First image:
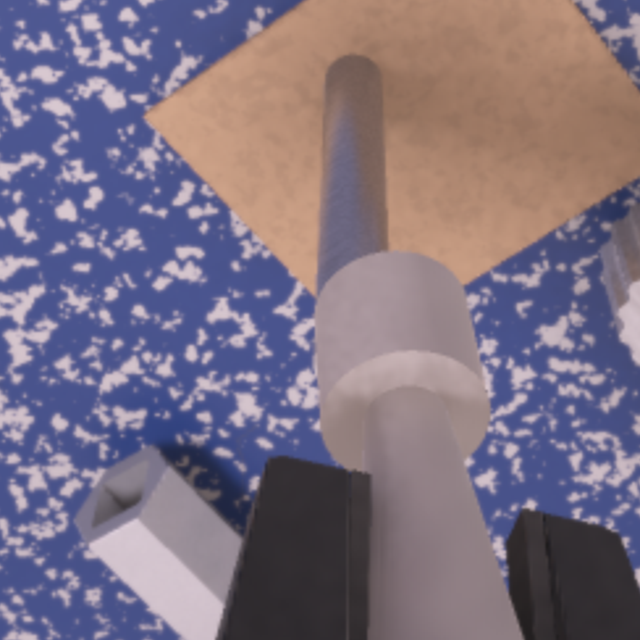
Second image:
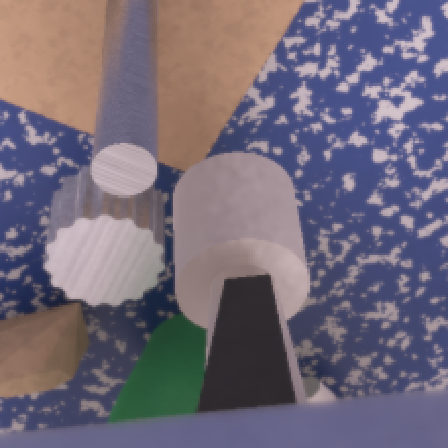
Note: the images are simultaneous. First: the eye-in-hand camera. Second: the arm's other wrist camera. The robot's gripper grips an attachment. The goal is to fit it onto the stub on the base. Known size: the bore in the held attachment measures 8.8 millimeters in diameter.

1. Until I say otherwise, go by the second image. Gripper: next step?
Tilt the attachment's back end 4° toward the viewer, pivoting on its leading end. Shift the attachment 13 mm to the left and 2 mm away from the viewer. Then guide it straight on.
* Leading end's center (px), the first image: (391, 313)
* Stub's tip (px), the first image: (353, 363)
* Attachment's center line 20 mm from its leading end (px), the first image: (413, 471)
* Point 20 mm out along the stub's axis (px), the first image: (353, 509)
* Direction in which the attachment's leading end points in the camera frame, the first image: [-0.10, -0.46, 0.88]
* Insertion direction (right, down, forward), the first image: [-0.04, -0.45, 0.89]
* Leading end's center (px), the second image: (233, 197)
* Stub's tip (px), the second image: (123, 170)
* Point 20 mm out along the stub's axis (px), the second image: (117, 283)
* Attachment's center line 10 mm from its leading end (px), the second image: (240, 260)
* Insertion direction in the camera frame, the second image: [-0.07, -0.50, 0.86]
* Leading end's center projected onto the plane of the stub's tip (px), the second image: (229, 152)
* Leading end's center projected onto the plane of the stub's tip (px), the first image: (388, 257)
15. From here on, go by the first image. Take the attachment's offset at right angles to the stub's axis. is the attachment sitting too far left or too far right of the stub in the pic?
too far right
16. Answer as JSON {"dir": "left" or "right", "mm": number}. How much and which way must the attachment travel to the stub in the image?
{"dir": "left", "mm": 4}
